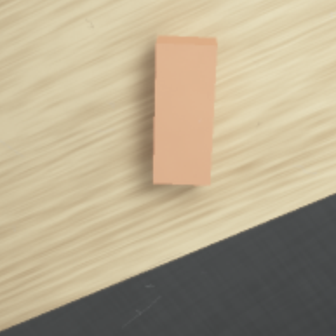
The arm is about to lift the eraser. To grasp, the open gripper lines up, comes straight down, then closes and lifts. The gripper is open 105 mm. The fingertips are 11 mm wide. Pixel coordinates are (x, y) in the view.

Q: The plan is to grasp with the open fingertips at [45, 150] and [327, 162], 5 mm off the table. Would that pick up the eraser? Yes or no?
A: Yes
